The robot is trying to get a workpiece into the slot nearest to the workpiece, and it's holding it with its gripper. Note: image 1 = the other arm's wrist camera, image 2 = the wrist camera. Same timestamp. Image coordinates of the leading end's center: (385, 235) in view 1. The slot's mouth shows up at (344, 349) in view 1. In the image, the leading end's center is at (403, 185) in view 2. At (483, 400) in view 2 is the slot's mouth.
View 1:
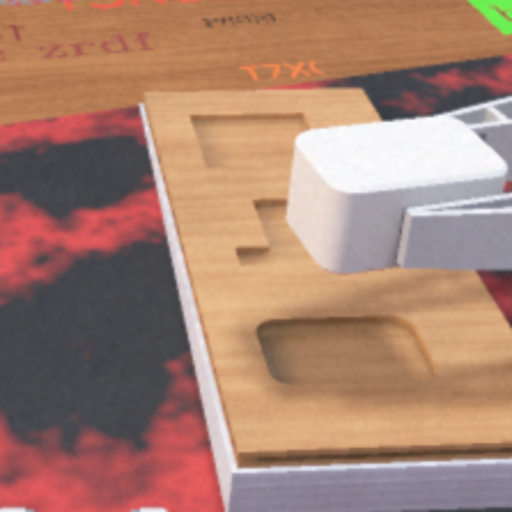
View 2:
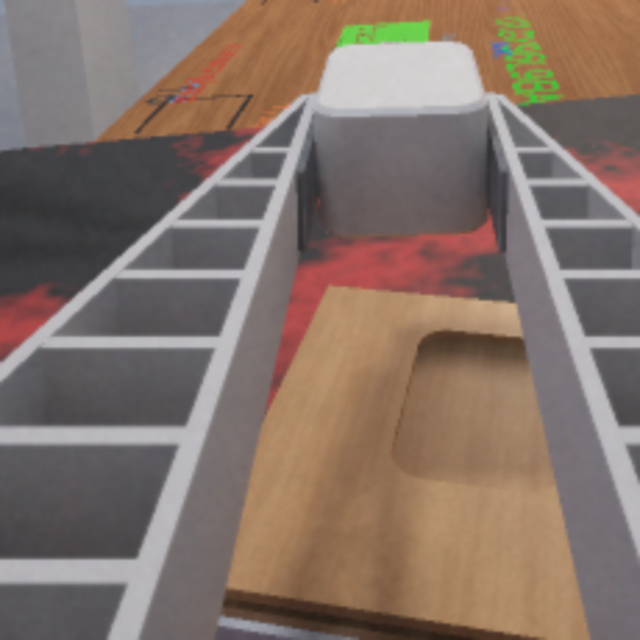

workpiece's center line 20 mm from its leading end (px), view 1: (400, 151)
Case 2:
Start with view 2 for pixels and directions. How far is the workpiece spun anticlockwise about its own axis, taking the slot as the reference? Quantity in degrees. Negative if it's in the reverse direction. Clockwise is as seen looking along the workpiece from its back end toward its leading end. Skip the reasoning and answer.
+10
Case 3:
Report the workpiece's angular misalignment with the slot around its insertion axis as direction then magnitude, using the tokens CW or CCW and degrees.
CCW 10
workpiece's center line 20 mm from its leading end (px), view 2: (400, 72)
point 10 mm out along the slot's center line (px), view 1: (349, 314)
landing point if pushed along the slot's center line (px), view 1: (360, 384)
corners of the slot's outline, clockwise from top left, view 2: (422, 327), (562, 341), (564, 497), (384, 474)
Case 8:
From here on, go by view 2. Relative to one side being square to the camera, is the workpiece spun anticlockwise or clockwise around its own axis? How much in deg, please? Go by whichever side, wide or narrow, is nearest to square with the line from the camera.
clockwise, 1°
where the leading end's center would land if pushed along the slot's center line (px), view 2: (403, 392)
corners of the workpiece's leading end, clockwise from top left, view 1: (284, 216), (437, 197), (491, 255), (327, 276)
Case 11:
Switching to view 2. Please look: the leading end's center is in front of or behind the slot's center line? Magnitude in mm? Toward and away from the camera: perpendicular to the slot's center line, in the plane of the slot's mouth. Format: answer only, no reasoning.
behind, 1.4 mm
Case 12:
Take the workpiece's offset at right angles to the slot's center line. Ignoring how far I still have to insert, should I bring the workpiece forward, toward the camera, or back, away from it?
I should bring it forward.
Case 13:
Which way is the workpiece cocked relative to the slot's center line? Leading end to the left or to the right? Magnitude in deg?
right, 2°
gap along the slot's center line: 39.7 mm
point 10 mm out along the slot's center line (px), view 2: (484, 349)
